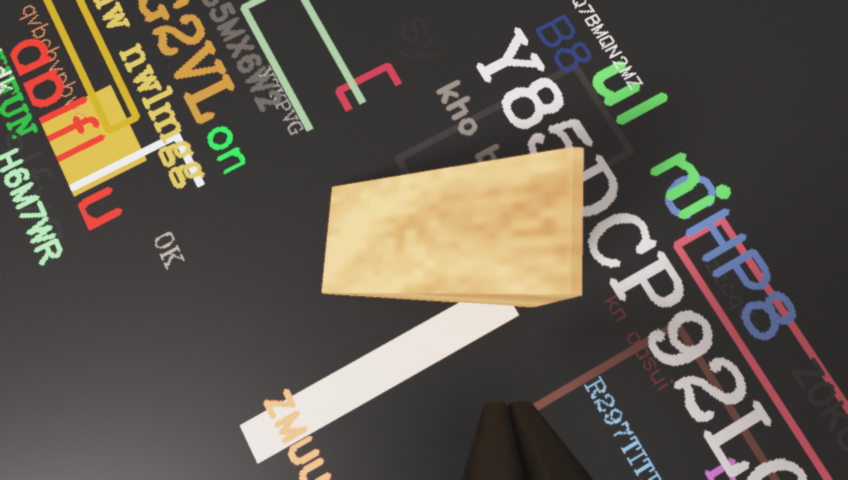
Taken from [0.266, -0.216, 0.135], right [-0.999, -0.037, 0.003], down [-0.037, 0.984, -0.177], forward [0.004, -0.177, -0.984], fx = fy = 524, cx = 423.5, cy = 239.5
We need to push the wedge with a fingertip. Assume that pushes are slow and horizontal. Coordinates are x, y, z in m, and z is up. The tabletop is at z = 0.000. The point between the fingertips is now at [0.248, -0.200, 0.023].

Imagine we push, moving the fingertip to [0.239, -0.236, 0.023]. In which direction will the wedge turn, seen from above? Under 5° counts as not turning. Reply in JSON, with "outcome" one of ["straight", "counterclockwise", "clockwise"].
{"outcome": "counterclockwise"}

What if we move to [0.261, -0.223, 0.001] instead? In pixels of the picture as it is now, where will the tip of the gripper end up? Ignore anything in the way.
[443, 304]

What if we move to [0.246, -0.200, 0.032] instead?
[526, 422]
